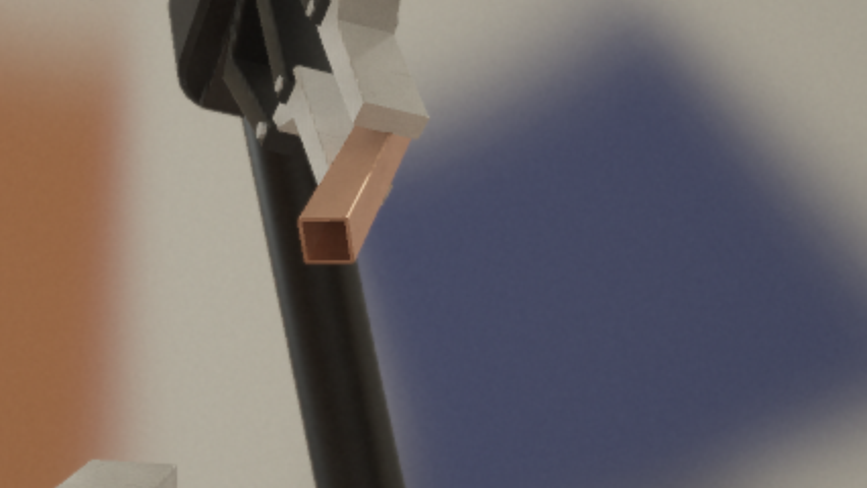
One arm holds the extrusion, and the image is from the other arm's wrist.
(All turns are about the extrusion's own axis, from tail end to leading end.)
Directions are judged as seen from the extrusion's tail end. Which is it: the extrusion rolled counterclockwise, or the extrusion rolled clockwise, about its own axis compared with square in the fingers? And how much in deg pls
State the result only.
Clockwise, 31.2°
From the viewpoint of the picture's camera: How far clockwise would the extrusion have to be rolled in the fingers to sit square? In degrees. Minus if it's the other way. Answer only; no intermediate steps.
31.2
